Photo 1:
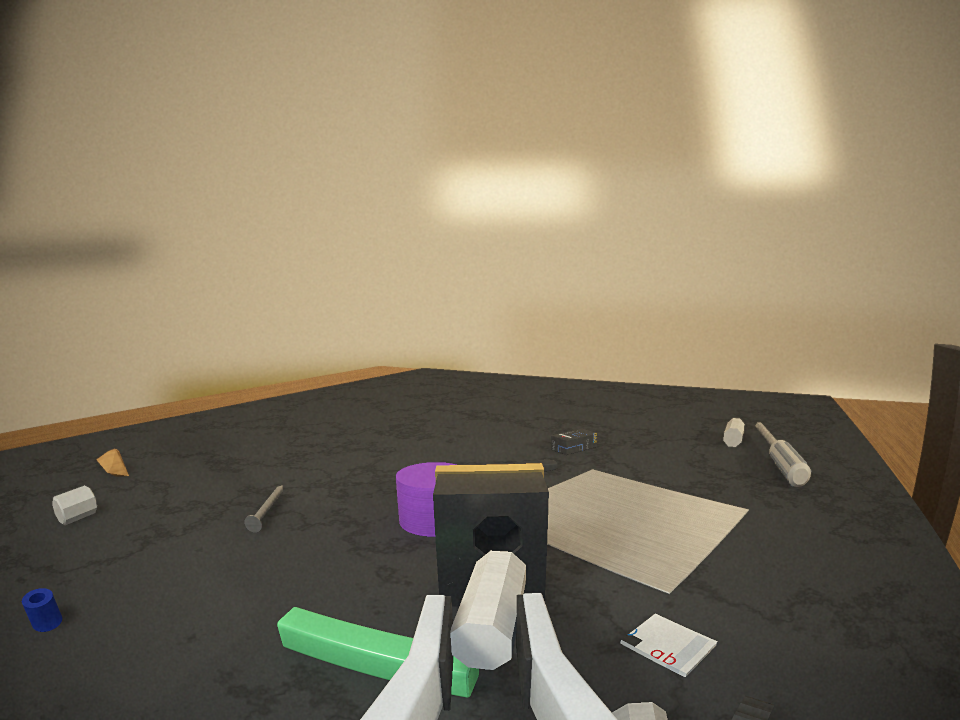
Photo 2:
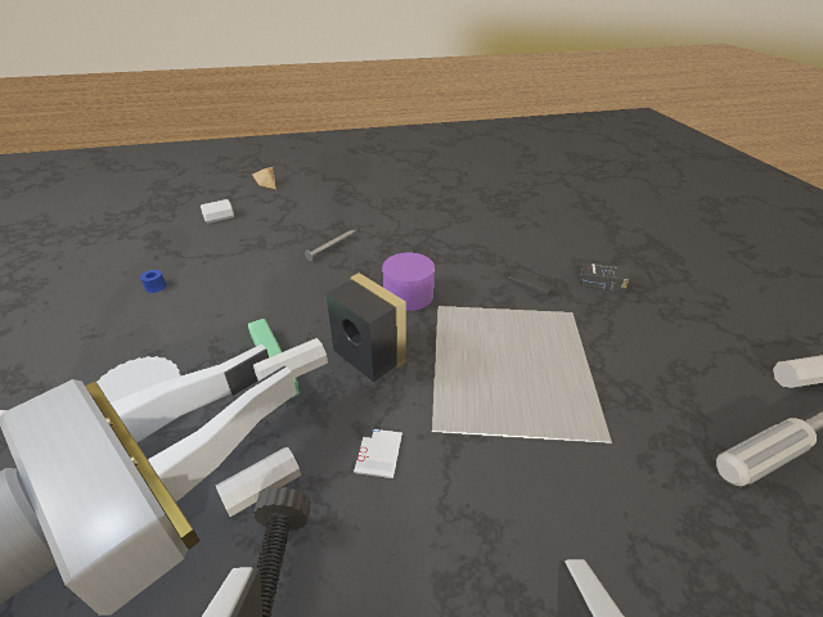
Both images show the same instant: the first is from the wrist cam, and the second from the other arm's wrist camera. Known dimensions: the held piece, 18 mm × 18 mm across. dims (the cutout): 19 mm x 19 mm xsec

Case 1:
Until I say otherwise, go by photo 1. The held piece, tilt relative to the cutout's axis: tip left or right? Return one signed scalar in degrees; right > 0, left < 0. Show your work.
Tip at (501, 572)
30 mm back along its center line: (487, 621)
If it were straight, that would be at (505, 622)
The difference has a component of 17.9 px left
At about 3.27 px/mm, that's 17.9 / 3.27 = 5.5 mm
Its tail end leans asin(5.5 / 30) = 11° that way, so its tip points right
Final answer: 11
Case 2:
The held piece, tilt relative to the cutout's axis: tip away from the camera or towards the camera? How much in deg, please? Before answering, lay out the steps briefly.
If it were straight, the held piece would be seen about 33° from end-on
It's seen about 33° from end-on
Its tail end leans 33 - 33 = 0°
Final answer: 0°
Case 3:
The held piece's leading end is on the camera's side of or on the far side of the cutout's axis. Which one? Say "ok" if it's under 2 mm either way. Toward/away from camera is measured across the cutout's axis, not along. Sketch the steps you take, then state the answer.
Photo 1: tip at (501, 572), cutout at (497, 538)
Photo 2: tip at (321, 351), cutout at (351, 332)
Let g be the gap along the axis, d the offset away from photo 1's camera, and s the offset to the right in photo 1
s ≈ 0.2 mm
In photo 1 it looks 12.8 mm out along the axis: 0.48 g + 0.88 d = 12.8
In photo 2 it looks 23.8 mm out along the axis: 0.9 g + 0.3 d - 0.32 s = 23.8
Solving: g = 26.5 mm, d = 0.1 mm
Final answer: ok
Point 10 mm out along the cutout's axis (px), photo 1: (498, 549)
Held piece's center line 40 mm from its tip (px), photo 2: (263, 376)
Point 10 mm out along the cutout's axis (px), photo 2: (340, 339)
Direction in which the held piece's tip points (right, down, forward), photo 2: [0.82, -0.35, 0.45]
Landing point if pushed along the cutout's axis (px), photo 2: (351, 332)
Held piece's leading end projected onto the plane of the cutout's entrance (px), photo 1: (498, 538)
